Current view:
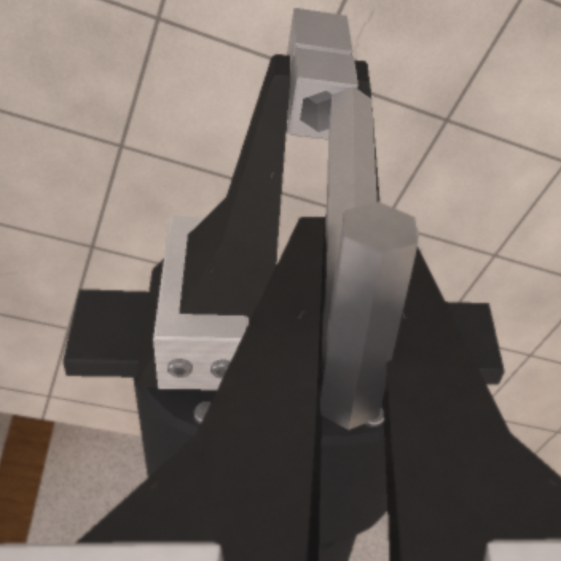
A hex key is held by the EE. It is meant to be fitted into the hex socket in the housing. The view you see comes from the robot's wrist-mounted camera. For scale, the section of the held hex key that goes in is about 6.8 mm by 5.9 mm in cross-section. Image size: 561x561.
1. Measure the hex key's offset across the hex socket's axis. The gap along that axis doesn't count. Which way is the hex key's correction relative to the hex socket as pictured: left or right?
Left
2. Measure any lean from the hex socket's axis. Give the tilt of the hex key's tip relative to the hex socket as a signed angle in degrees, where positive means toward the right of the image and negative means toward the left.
+4°
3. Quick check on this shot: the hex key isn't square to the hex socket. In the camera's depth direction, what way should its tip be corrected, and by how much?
Toward the camera, 3°
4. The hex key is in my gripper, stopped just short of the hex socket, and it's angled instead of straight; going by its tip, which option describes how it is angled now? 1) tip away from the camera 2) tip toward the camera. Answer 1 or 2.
1
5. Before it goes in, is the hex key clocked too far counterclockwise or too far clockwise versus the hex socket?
counterclockwise
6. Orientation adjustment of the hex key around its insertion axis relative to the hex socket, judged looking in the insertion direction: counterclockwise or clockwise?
clockwise
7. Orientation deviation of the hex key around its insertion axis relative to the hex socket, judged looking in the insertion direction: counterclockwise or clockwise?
counterclockwise
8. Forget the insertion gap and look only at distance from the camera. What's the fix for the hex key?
Move it away from the camera.
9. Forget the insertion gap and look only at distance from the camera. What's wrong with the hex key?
Too close to the camera.
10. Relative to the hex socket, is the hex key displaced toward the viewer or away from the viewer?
Toward the viewer
